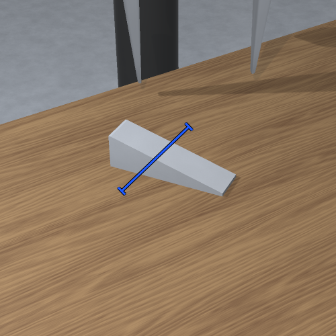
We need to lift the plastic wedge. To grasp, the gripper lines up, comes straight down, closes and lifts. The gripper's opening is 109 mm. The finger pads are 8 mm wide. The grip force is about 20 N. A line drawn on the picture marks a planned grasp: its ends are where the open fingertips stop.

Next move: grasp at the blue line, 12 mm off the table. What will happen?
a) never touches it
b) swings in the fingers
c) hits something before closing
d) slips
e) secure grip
e
